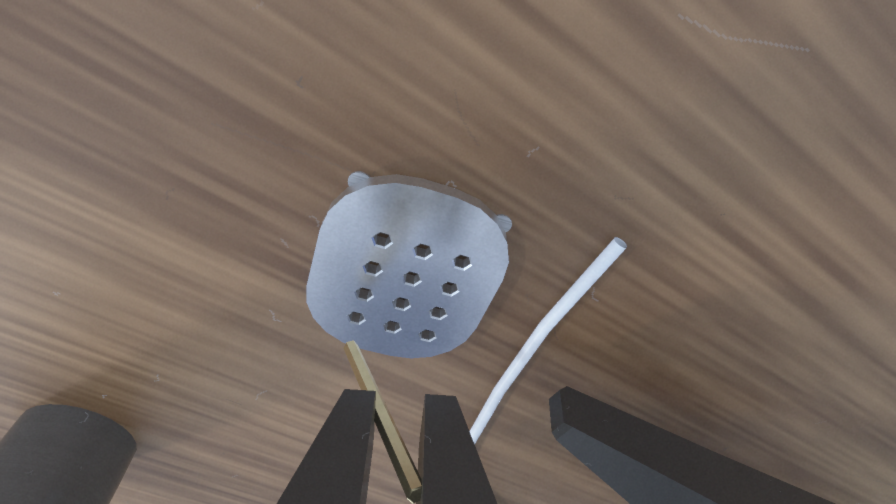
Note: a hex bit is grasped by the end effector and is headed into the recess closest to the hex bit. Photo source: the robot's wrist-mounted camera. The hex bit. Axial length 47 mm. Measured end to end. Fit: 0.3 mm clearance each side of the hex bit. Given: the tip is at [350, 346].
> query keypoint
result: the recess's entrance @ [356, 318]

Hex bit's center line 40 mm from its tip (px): [404, 465]
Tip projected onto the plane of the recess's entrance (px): [357, 312]

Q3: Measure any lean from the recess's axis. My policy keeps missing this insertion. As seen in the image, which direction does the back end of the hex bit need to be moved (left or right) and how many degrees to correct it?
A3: Left, 19 degrees

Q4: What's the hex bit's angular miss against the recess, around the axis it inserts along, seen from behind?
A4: 18 degrees counterclockwise

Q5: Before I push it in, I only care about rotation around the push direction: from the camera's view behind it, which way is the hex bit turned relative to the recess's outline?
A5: Counterclockwise

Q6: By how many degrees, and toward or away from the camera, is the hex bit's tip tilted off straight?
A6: 23 degrees, away from the camera.

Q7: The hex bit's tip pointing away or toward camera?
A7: away

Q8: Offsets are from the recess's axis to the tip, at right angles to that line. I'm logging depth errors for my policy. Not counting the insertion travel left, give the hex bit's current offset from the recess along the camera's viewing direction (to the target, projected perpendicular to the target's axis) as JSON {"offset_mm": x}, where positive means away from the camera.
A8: {"offset_mm": -2.3}

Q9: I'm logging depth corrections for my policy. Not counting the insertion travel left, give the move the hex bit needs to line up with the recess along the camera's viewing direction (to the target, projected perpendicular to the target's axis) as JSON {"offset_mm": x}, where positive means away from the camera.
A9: {"offset_mm": 2.3}
